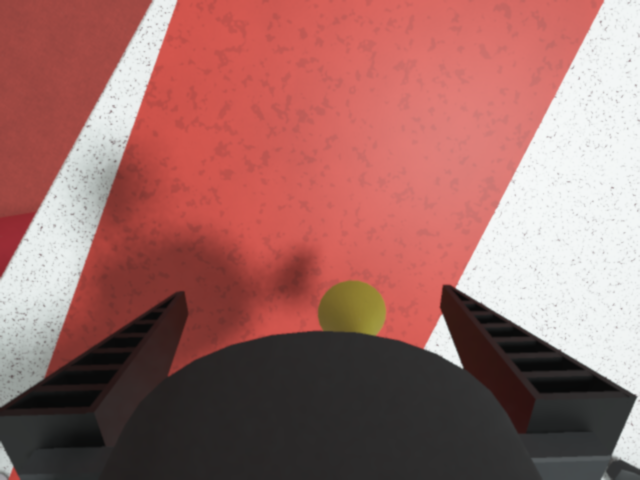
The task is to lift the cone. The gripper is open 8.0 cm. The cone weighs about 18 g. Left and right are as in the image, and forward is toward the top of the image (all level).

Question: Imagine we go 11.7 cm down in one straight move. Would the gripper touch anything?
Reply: Yes.
